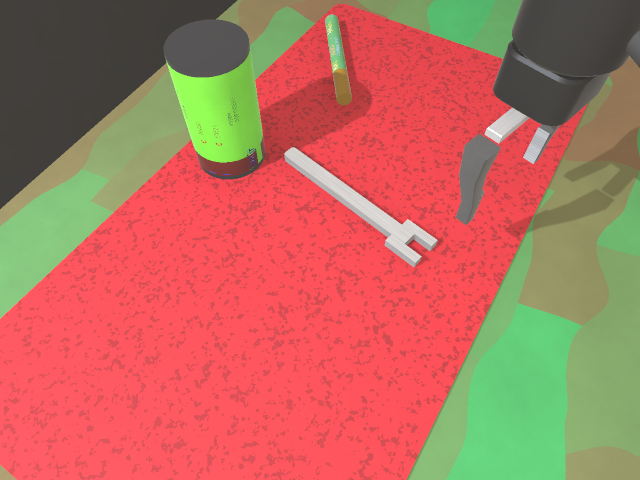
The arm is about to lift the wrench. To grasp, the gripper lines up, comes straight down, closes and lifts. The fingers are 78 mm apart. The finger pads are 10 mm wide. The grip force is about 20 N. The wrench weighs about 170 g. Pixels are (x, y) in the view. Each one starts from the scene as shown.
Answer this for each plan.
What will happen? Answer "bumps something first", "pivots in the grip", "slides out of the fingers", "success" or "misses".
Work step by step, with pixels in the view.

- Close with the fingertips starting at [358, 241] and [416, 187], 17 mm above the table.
Way in: clear.
Between the pads: nothing. They close 9 mm short of it.
Answer: misses

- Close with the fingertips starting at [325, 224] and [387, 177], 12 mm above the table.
Way in: clear.
Between the pads: nothing. They close 3 mm short of it.
Answer: misses
